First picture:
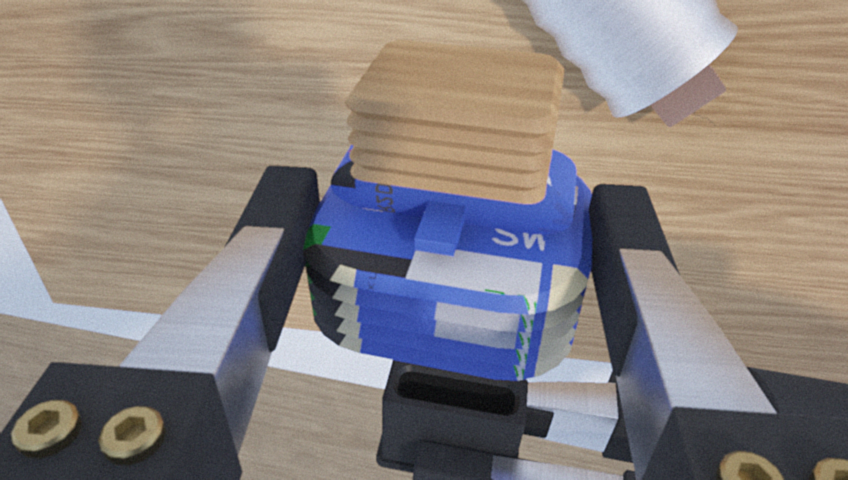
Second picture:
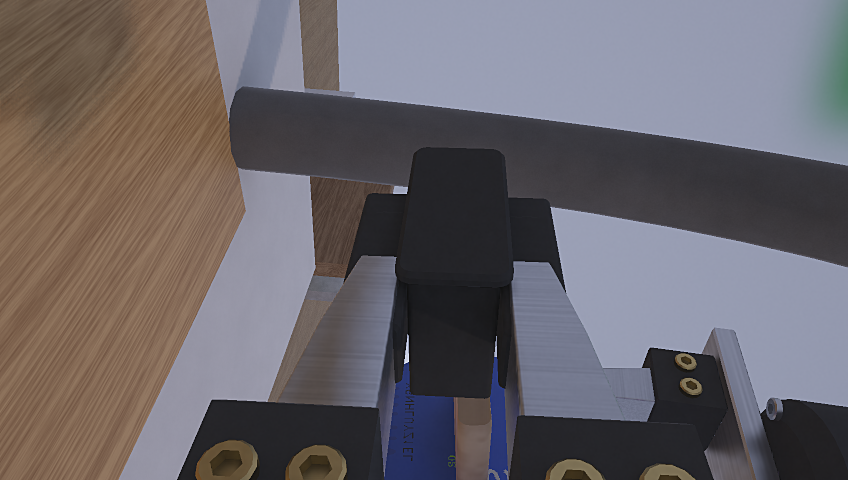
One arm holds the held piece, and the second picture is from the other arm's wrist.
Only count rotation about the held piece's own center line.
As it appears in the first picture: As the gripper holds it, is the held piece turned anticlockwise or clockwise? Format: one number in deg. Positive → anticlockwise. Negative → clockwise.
-9
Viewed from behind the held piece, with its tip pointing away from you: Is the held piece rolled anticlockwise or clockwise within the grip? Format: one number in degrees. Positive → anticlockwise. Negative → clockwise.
-9
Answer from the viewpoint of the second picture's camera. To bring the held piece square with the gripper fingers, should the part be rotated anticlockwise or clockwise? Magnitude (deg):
clockwise, 9°
